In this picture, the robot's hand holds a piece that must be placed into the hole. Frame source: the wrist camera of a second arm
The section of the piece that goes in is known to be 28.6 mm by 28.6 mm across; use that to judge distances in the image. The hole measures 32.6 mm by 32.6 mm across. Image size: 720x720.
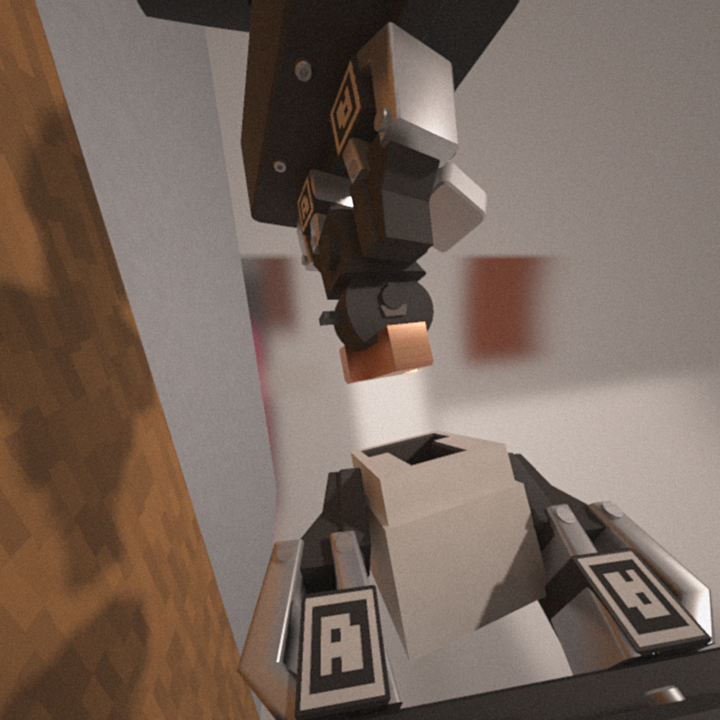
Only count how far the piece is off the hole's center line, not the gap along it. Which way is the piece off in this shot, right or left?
It's off to the left.

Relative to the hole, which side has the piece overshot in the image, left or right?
Left

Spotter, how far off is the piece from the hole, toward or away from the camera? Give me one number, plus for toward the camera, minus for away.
+7.2 mm

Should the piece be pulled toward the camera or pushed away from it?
pushed

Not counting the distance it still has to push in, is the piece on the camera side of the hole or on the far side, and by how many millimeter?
On the camera side, 7.2 mm.
